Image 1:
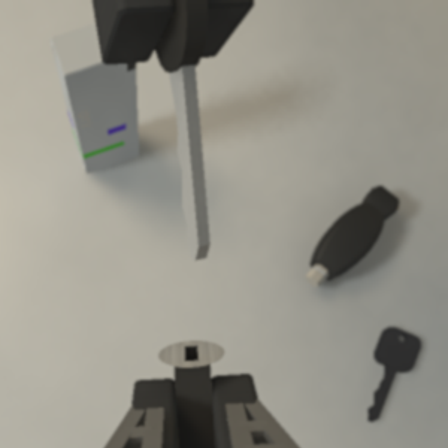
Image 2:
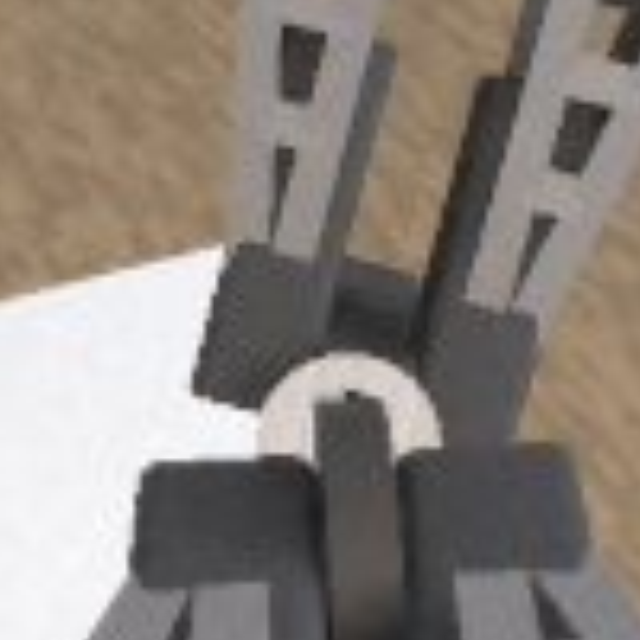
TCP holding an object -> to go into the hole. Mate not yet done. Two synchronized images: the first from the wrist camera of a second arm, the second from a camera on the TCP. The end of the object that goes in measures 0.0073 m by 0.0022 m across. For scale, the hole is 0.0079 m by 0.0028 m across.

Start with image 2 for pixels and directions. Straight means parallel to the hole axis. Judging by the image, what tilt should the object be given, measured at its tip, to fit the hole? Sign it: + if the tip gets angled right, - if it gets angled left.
2°

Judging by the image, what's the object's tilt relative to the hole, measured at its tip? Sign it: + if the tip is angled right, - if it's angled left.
-2°

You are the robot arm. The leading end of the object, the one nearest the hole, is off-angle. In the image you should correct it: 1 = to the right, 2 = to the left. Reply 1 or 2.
1

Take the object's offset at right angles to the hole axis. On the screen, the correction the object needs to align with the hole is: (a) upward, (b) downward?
(b) downward

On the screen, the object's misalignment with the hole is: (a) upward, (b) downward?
(a) upward

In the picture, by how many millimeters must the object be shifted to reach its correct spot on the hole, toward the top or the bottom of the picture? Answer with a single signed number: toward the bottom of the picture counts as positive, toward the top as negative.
+3.8 mm

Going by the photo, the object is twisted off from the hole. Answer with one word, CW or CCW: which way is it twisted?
CCW

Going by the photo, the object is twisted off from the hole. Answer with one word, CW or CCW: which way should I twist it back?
CW

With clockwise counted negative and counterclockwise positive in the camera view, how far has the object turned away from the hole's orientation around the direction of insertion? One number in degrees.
+18°

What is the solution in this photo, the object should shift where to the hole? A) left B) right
B

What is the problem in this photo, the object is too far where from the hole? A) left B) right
A

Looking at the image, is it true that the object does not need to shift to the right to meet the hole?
No
